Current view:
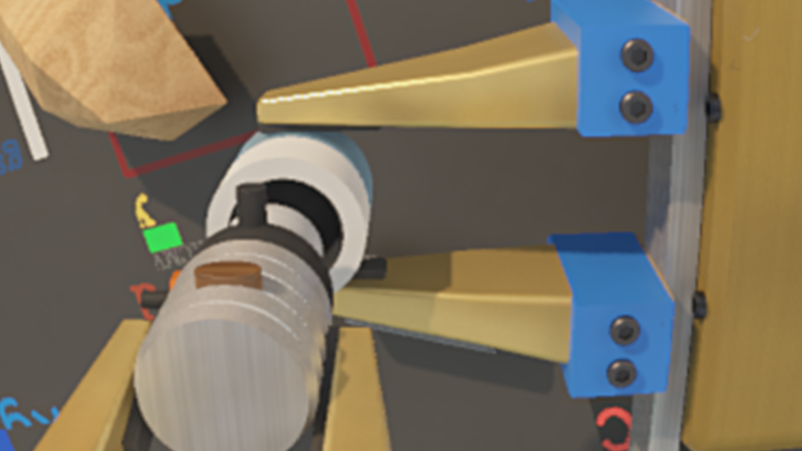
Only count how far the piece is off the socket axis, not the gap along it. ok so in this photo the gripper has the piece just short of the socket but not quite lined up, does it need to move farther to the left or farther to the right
farther to the right
